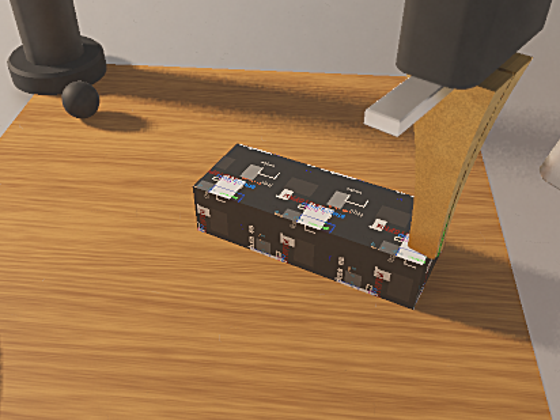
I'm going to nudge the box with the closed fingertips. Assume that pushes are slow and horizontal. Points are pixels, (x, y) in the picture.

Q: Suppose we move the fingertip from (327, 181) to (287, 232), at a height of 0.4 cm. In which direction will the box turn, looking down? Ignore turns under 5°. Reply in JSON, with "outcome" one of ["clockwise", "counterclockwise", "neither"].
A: {"outcome": "counterclockwise"}
